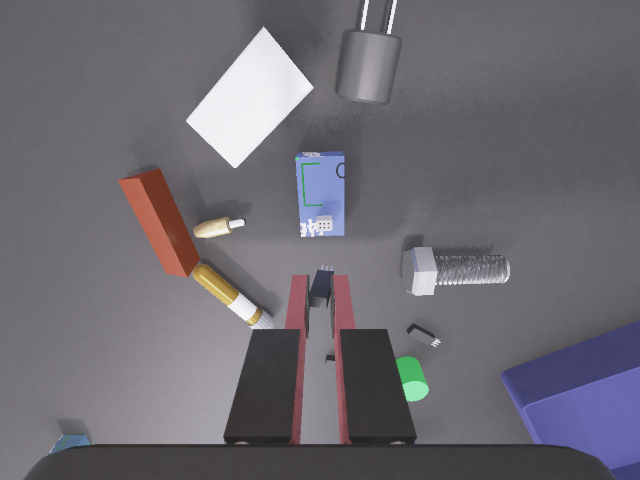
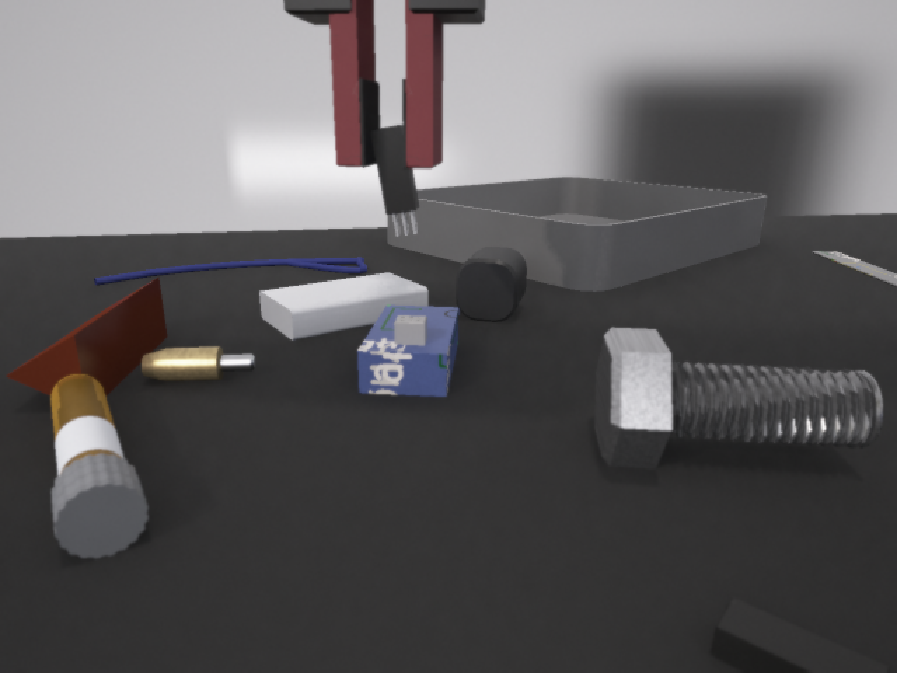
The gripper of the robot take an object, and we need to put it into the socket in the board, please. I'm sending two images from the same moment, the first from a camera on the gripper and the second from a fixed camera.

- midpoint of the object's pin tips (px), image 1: (327, 268)
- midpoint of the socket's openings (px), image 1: (324, 225)
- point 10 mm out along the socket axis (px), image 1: (324, 232)
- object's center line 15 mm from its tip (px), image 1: (322, 284)
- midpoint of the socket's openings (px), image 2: (411, 318)
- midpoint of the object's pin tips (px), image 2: (407, 234)
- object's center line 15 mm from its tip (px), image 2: (397, 181)
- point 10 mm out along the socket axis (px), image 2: (410, 288)
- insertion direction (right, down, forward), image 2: [-0.01, 0.94, 0.33]
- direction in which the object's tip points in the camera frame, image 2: [0.16, 0.94, 0.31]
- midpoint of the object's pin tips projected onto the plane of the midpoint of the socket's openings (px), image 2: (408, 331)
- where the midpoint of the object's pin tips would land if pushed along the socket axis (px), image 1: (326, 243)
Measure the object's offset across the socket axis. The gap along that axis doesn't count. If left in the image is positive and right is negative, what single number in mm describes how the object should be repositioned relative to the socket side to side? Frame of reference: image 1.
+0.9 mm
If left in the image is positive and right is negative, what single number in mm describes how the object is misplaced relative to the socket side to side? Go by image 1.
-0.9 mm
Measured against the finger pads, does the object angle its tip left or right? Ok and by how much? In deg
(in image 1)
10° right
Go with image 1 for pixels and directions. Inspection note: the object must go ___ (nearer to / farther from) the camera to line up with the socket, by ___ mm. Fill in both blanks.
Nearer to, 12.2 mm
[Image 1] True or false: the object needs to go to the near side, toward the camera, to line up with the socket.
True
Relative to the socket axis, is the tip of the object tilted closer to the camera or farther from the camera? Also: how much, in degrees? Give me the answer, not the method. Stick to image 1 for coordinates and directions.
0°
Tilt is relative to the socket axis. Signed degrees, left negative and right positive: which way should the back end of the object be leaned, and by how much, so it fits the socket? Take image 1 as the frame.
+10°
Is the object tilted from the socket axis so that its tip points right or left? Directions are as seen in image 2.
right
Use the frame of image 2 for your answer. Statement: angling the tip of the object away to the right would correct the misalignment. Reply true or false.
false
